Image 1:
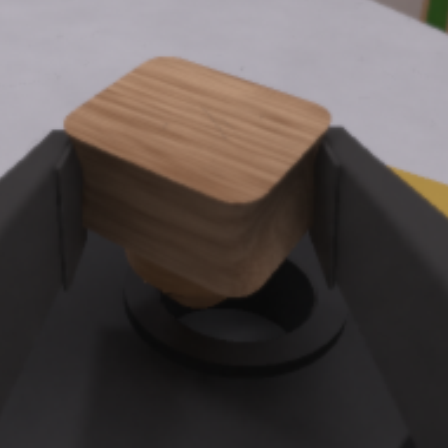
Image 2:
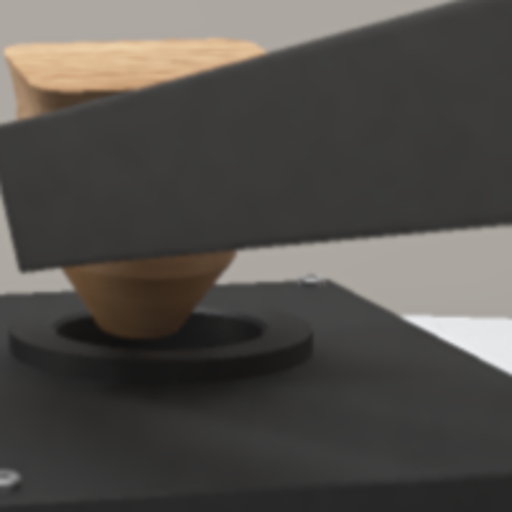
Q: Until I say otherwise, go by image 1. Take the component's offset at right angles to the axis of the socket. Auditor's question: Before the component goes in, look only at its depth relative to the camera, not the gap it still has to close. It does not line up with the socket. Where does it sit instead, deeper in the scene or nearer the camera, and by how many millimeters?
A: Nearer the camera, 4 mm
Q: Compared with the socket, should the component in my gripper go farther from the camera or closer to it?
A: It should go farther from the camera.
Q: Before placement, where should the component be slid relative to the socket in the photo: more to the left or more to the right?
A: It should be slid more to the right.
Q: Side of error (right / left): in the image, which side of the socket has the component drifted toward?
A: Left
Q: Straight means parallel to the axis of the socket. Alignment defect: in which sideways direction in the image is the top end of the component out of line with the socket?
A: Left
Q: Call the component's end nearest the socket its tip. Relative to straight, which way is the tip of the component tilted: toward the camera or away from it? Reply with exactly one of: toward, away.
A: away
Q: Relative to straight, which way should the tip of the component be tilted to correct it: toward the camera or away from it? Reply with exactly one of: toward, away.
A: toward
